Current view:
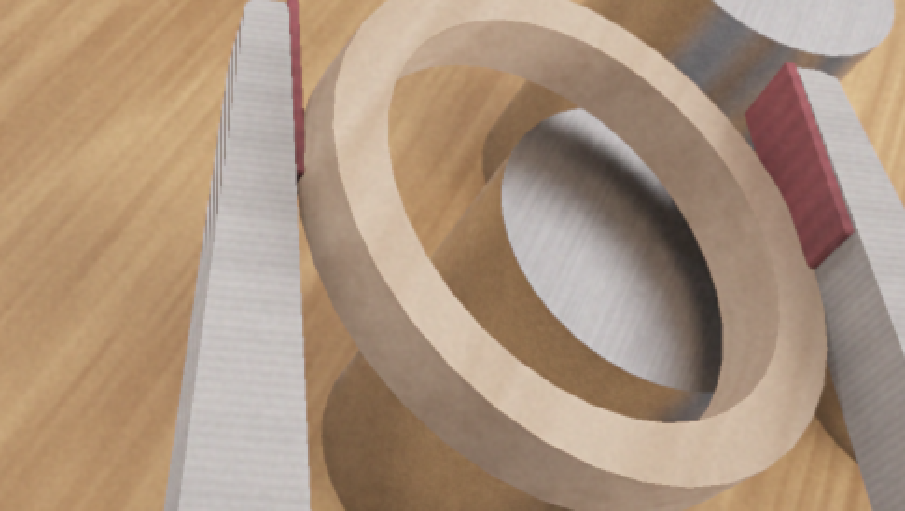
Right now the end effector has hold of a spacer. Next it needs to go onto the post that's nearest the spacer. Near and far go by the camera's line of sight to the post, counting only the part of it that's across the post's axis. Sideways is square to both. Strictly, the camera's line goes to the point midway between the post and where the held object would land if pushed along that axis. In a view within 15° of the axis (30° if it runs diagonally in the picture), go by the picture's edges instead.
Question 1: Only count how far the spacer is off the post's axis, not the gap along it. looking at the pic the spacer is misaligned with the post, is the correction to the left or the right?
to the right

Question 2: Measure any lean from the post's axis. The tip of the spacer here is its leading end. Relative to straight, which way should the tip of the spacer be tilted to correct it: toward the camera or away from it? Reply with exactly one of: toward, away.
away

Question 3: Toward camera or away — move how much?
11.4 mm away from the camera.

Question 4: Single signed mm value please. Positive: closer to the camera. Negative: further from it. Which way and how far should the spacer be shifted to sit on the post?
-11.4

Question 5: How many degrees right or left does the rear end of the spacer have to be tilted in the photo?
6° left.
